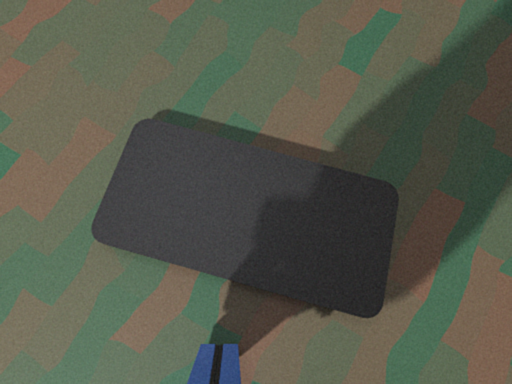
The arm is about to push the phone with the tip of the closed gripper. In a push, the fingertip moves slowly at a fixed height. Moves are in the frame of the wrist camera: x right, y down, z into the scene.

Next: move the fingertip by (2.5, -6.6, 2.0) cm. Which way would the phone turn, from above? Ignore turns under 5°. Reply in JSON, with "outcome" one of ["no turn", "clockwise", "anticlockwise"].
{"outcome": "anticlockwise"}

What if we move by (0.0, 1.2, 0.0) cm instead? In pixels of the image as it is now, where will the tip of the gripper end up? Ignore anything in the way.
(219, 380)

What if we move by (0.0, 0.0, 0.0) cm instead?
(219, 353)
